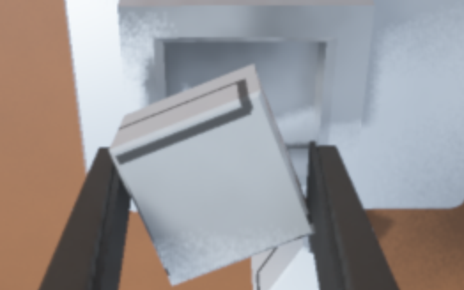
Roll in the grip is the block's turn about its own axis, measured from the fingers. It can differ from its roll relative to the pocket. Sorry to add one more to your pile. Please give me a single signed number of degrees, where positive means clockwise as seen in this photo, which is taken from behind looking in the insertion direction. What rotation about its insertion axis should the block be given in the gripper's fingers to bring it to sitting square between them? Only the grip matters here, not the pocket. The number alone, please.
22

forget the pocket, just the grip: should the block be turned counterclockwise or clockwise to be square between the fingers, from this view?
clockwise

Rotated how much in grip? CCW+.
+22°

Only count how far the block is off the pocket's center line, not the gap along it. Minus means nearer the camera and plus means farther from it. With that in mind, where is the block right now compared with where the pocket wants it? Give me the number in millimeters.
+1 mm

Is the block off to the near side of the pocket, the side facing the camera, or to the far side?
far

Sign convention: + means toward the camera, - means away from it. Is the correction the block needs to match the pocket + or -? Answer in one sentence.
The correction is +.

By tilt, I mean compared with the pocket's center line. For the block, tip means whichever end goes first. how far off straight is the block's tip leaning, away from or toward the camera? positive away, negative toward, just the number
+16°

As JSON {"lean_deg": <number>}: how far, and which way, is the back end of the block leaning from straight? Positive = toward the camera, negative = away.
{"lean_deg": 16}

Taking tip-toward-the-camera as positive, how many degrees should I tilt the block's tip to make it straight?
16 degrees

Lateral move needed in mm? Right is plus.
6 mm

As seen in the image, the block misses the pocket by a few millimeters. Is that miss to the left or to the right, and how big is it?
To the left, 6 mm

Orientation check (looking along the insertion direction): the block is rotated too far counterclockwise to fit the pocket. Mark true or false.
True
